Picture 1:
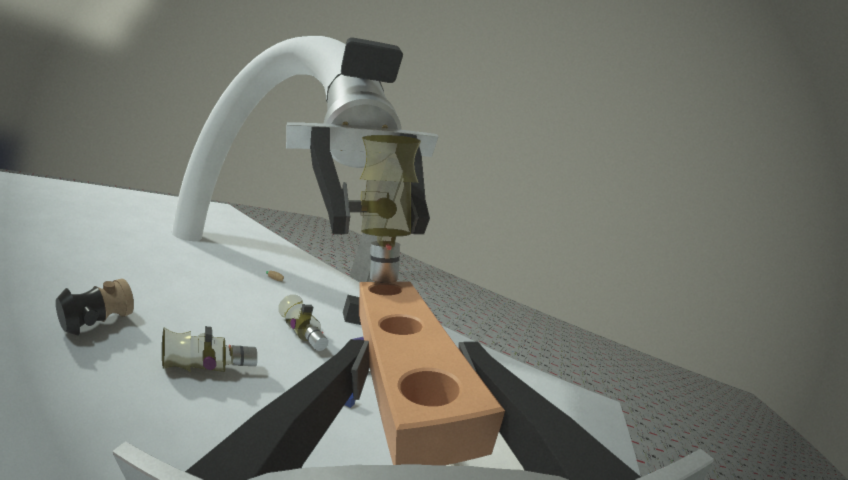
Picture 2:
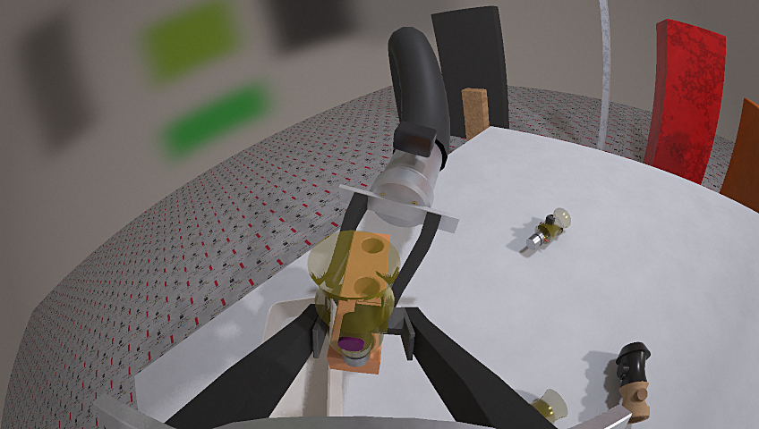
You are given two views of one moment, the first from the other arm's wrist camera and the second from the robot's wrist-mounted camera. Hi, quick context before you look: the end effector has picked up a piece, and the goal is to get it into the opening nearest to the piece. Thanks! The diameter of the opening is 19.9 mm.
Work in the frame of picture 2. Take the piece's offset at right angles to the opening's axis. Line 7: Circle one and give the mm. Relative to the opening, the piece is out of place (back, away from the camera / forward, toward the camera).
Forward, toward the camera, 11.6 mm

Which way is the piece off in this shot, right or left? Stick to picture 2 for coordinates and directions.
It's off to the left.
